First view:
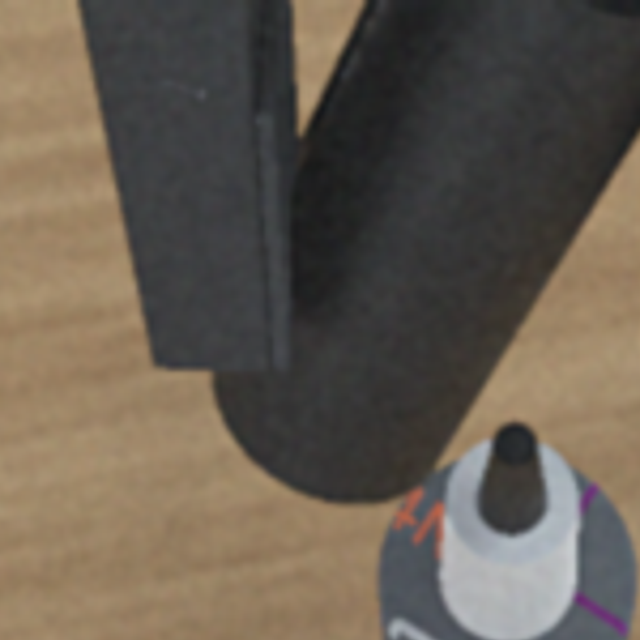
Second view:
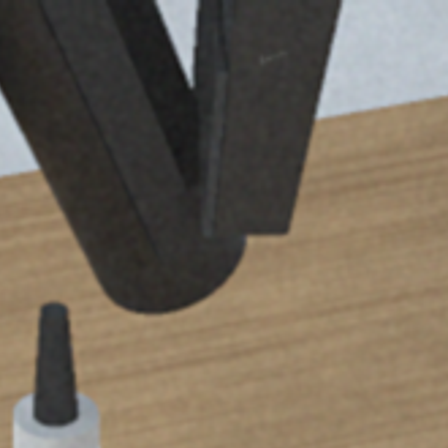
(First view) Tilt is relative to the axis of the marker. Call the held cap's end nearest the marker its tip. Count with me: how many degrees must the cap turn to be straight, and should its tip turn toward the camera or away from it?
17 degrees, away from the camera.
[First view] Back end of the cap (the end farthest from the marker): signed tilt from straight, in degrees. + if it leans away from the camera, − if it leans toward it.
17°
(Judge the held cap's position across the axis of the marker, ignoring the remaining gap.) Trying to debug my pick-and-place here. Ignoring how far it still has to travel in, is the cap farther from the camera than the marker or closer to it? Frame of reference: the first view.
Farther
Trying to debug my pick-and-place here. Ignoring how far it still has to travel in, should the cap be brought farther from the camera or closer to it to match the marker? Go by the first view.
Closer
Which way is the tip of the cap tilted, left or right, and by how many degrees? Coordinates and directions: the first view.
Left, 21 degrees
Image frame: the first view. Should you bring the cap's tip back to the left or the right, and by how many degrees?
The right, 21°
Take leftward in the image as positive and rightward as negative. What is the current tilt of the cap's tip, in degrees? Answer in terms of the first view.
21°
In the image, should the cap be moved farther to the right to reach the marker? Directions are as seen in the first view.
Yes
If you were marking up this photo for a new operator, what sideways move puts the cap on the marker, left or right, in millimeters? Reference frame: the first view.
Right, 9.8 mm
